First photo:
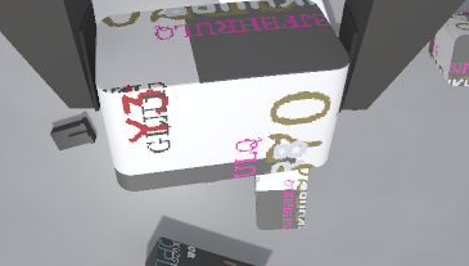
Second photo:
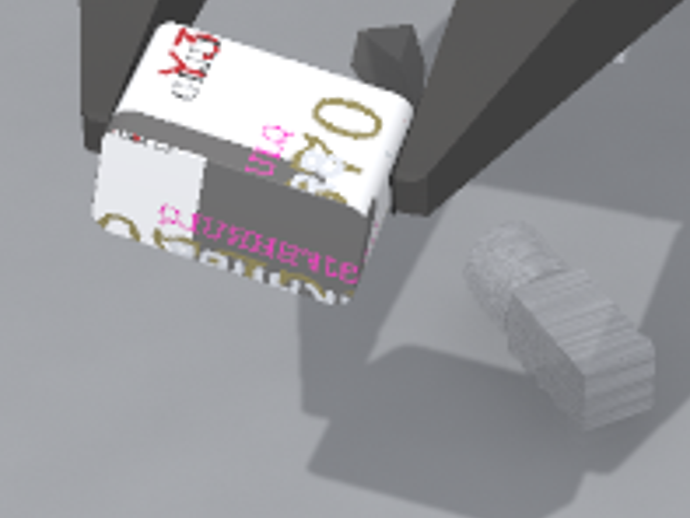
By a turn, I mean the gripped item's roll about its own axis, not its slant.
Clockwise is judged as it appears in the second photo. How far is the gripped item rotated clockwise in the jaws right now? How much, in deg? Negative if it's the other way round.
10.2
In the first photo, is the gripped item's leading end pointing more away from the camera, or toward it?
away
